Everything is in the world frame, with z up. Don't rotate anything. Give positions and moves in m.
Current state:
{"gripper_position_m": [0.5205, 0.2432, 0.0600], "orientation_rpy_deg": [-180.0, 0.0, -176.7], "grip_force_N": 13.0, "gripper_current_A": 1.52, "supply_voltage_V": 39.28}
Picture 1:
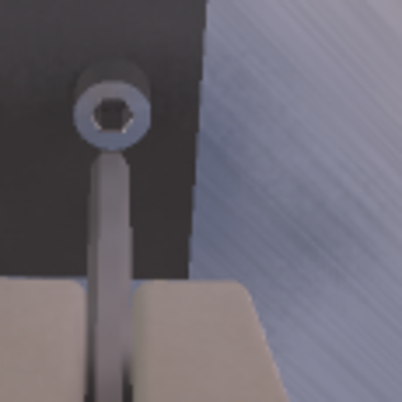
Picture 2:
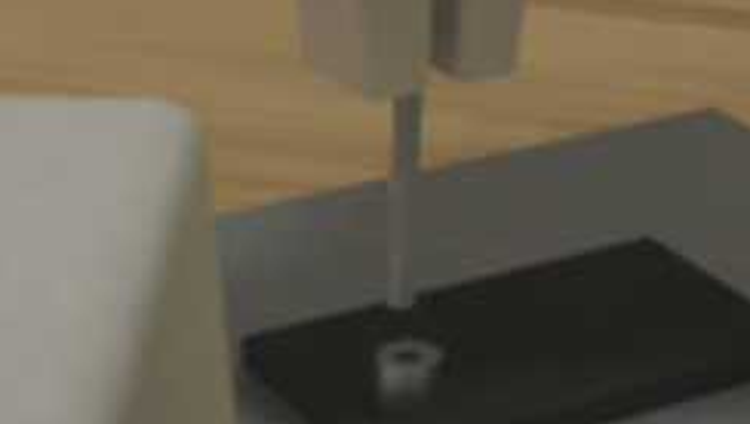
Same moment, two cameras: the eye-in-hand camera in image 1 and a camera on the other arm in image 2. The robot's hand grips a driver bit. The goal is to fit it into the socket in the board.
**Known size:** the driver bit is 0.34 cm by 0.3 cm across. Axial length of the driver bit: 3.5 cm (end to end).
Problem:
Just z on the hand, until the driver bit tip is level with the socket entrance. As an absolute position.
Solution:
[0.5205, 0.2432, 0.0550]
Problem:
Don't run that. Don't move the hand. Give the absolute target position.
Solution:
[0.5205, 0.2432, 0.0600]
